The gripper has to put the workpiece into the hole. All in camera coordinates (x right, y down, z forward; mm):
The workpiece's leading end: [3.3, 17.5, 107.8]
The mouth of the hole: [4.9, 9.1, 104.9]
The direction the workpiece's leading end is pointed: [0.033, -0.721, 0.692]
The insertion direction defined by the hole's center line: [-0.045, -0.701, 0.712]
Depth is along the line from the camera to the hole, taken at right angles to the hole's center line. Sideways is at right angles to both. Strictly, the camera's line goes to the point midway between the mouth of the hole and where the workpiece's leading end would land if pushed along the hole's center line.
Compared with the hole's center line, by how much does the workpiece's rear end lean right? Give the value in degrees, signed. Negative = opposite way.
-5

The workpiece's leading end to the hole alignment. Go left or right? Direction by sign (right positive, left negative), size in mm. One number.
2.5

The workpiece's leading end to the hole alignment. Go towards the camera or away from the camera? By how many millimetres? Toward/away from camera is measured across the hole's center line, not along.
7.8 mm towards

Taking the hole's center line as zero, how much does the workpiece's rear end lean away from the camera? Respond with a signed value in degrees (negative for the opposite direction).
1
